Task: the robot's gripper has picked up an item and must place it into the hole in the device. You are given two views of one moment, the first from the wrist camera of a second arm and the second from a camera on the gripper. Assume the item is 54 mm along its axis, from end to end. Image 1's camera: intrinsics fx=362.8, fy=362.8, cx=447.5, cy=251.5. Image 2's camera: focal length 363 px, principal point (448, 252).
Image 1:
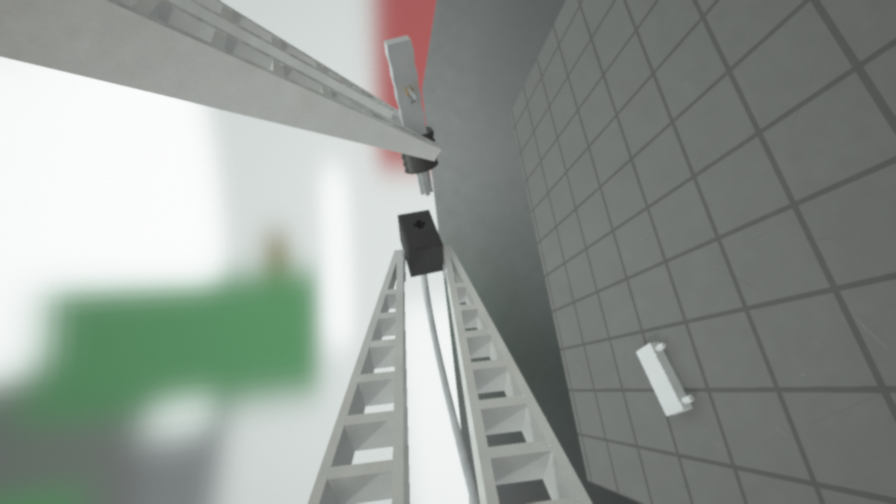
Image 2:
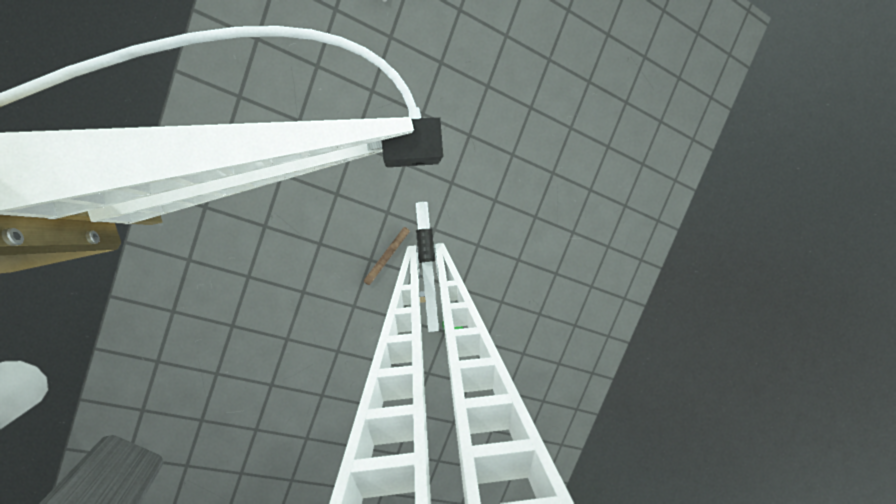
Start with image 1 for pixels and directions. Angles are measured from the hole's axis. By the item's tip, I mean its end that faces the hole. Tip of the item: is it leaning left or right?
Right.

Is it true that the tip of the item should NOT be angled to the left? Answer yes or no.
no

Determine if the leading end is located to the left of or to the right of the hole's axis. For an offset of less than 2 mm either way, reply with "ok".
Right

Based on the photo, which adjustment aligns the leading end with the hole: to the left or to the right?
Left

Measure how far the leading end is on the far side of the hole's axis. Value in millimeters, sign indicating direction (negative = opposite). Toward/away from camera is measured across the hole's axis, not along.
0.6

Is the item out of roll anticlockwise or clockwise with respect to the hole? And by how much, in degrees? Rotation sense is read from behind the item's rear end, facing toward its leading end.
3° anticlockwise

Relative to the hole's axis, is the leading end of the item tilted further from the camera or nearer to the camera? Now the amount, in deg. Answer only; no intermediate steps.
2° further
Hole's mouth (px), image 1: (419, 224)
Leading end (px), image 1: (426, 192)
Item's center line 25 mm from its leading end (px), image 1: (415, 133)
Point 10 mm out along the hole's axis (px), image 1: (418, 205)
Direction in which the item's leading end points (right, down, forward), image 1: [0.11, 0.67, 0.74]
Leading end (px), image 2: (421, 202)
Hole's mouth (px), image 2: (418, 163)
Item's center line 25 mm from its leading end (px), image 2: (427, 261)
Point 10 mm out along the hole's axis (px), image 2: (421, 188)
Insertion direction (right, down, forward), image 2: [-0.08, -0.99, -0.09]
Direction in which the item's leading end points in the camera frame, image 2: [-0.10, -0.99, 0.04]
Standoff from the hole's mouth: 15.9 mm
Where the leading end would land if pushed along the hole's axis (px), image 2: (418, 164)
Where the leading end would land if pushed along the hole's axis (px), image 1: (427, 223)
